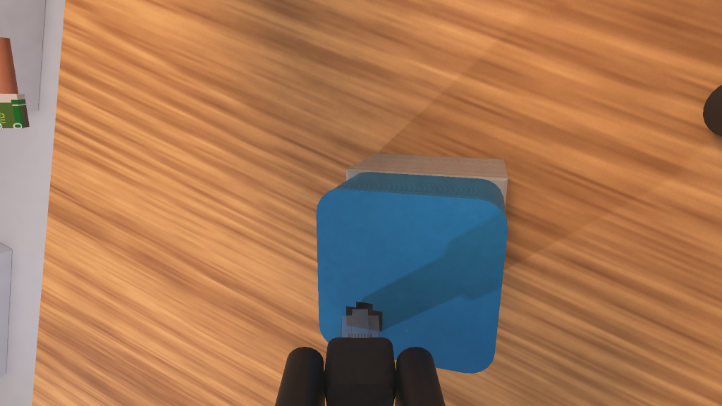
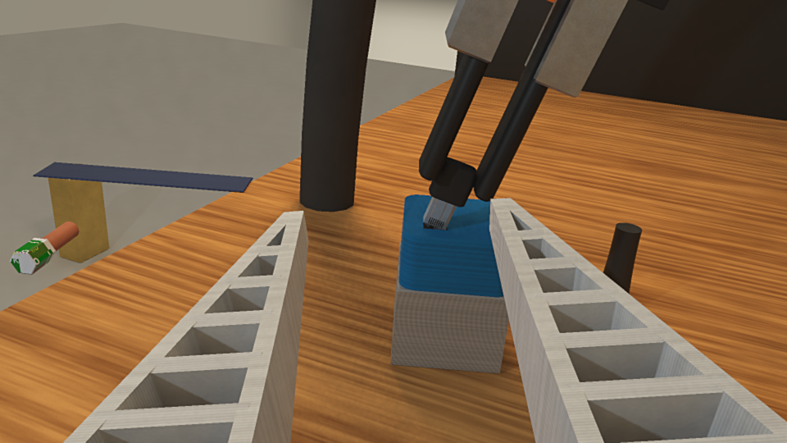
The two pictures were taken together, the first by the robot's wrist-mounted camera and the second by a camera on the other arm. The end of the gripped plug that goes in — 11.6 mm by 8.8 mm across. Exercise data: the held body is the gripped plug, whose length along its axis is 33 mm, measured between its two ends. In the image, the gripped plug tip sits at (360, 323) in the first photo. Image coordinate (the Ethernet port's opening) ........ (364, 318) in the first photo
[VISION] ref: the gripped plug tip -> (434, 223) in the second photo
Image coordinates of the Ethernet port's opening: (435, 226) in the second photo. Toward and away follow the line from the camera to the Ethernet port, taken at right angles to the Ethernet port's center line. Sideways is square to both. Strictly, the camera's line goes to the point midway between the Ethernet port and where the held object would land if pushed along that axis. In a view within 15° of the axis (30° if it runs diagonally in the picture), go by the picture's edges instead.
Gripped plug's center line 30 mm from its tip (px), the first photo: (360, 392)
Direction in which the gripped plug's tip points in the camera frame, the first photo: [0.00, -0.30, 0.95]
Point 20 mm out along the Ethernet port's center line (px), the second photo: (439, 188)
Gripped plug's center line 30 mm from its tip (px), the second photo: (458, 170)
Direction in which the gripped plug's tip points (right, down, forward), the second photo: [-0.36, 0.84, 0.41]
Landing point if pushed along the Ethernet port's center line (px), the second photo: (433, 227)
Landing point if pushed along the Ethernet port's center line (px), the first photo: (361, 320)
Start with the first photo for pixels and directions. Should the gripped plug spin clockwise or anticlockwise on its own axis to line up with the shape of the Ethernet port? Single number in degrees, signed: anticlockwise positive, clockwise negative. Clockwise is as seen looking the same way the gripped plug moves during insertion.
0
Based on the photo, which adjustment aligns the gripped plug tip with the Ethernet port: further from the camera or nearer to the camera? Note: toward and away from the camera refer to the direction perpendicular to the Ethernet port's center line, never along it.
Nearer
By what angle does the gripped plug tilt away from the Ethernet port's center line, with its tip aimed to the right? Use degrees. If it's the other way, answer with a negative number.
-16
